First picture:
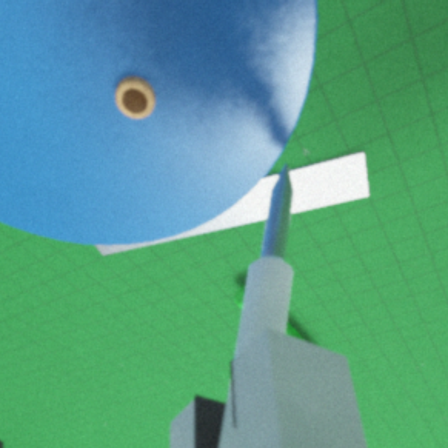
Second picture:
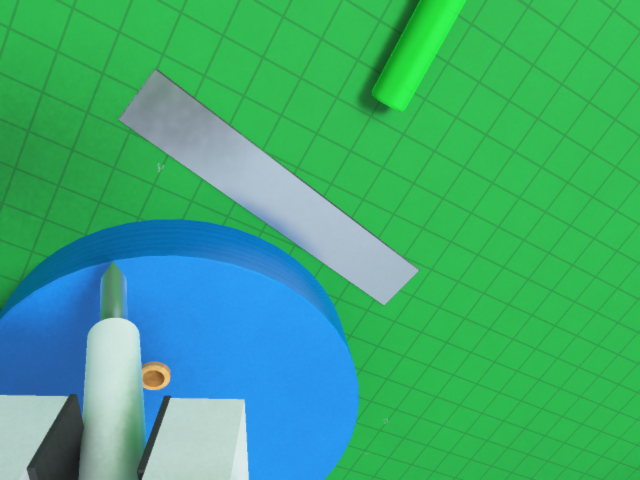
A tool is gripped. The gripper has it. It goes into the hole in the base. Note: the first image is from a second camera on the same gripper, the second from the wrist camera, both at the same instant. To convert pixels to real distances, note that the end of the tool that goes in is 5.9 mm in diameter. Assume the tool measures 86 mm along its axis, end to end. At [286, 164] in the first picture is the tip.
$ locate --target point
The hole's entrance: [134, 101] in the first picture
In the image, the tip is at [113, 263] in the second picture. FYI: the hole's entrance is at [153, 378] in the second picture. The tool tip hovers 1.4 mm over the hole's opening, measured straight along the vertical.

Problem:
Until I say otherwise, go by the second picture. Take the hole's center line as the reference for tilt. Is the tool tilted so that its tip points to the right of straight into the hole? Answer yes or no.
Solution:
no

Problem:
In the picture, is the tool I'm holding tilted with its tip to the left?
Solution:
Yes

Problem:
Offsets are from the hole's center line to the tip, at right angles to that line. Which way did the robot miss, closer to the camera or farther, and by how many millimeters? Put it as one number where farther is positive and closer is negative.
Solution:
-37.0 mm

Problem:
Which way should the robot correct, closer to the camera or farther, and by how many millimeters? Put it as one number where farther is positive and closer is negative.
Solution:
+37.0 mm

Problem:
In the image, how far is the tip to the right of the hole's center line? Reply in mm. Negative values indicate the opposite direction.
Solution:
-17.6
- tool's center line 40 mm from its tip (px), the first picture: [266, 299]
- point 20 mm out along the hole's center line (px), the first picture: [121, 158]
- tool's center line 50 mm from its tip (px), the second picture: [113, 395]
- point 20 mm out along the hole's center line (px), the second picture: [145, 429]
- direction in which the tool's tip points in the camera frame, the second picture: [-0.31, -0.46, 0.83]
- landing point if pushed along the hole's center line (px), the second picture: [114, 260]
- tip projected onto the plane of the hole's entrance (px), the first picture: [286, 160]
